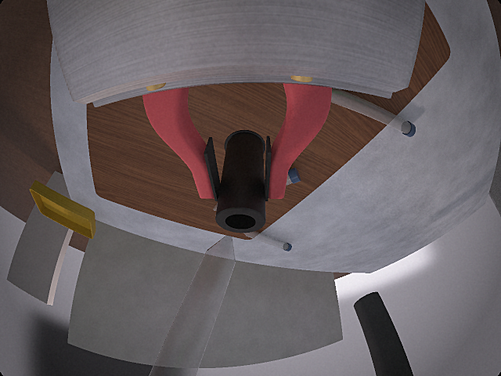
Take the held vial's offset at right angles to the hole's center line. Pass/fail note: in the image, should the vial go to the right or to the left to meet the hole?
To the right
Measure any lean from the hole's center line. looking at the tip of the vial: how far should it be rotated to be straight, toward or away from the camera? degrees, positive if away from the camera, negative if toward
-15.1°
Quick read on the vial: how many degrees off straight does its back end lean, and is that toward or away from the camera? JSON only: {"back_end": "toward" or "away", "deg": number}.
{"back_end": "toward", "deg": 15.1}
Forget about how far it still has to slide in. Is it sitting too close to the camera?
No
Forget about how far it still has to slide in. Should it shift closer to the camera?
Yes
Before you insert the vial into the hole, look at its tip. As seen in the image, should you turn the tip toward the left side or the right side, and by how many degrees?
The left side, 13.2 degrees
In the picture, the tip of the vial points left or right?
right
